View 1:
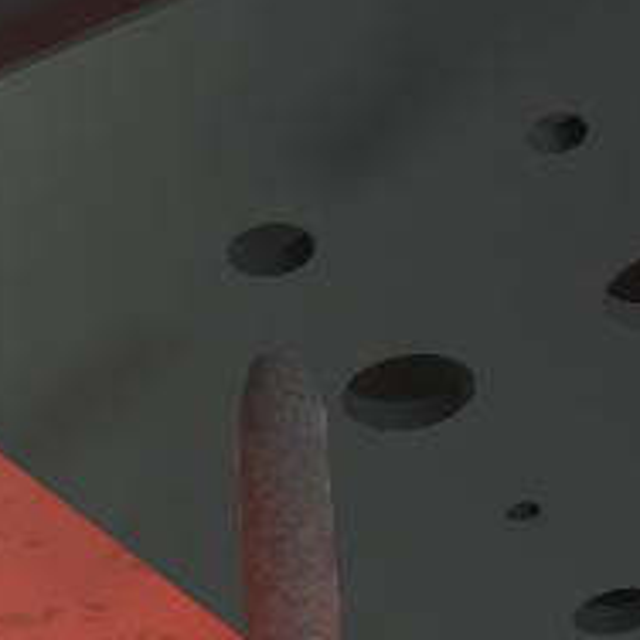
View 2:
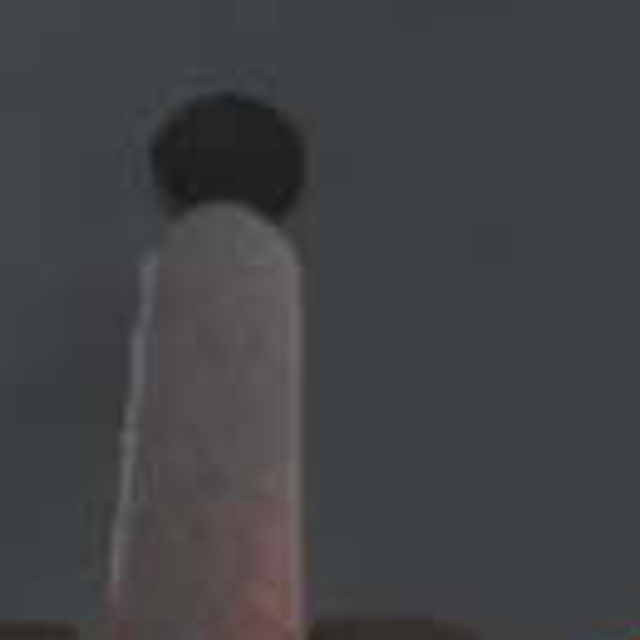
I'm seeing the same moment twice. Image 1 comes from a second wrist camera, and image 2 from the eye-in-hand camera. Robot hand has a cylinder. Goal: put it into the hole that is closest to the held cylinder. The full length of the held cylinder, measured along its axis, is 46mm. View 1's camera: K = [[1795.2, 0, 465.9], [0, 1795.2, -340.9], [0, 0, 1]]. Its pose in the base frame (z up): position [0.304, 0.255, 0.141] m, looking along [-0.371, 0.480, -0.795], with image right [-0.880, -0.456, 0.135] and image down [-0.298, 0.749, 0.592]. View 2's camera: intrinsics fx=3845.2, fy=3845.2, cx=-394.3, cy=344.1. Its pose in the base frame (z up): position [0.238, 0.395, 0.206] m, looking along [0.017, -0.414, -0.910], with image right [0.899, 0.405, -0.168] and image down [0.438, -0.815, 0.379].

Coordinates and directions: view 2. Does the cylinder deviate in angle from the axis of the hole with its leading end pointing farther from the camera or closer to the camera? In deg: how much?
0 deg
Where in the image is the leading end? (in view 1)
[277, 367]
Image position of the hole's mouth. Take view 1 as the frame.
[271, 250]
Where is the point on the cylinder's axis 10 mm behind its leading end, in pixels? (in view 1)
[285, 520]
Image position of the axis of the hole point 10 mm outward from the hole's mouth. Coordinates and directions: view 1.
[279, 384]
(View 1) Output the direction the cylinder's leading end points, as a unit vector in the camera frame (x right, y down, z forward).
[-0.13, -0.59, 0.79]
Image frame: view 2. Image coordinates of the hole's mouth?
[227, 167]
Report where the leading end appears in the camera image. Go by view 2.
[223, 250]
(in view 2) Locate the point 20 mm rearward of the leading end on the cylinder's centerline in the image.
[211, 477]
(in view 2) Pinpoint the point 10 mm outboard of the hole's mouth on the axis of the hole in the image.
[221, 262]
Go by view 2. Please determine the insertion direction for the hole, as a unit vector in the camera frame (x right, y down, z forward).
[0.17, -0.38, 0.91]
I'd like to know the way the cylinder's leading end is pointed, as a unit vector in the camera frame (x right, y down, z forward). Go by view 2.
[0.16, -0.38, 0.91]
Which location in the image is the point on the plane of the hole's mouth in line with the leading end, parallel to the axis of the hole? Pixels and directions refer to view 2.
[228, 167]
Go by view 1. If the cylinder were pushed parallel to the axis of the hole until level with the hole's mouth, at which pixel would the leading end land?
[271, 250]
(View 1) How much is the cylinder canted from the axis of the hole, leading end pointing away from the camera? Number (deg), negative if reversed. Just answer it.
0
